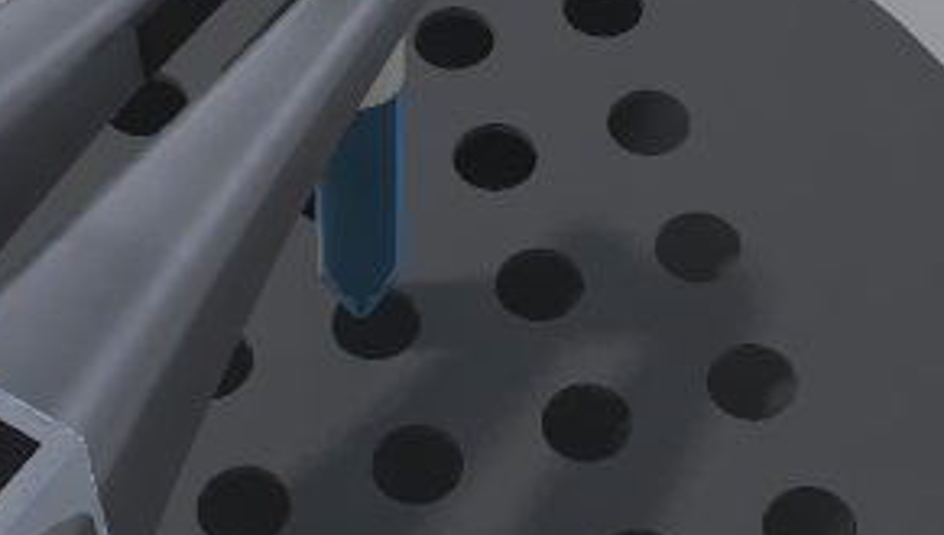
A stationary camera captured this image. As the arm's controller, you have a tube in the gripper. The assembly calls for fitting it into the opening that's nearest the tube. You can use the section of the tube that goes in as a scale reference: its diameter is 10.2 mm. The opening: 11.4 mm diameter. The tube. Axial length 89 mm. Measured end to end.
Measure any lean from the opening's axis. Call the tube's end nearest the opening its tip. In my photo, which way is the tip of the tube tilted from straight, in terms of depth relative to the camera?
Toward the camera
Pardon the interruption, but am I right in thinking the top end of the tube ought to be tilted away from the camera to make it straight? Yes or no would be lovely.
No
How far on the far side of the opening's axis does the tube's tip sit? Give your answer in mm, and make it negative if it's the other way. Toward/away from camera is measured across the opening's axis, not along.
1
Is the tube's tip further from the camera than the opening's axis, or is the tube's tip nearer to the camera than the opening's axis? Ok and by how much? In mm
further, 1 mm
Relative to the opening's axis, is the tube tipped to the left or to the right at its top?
right
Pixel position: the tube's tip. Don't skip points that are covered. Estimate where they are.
(360, 310)
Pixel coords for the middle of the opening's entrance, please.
(375, 322)
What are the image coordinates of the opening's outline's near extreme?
(379, 359)
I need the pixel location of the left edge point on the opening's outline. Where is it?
(331, 326)
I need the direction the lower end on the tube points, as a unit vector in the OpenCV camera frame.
[-0.06, 0.67, 0.74]
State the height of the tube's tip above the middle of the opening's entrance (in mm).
2 mm
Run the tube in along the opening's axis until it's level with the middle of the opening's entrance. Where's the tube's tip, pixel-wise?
(361, 319)
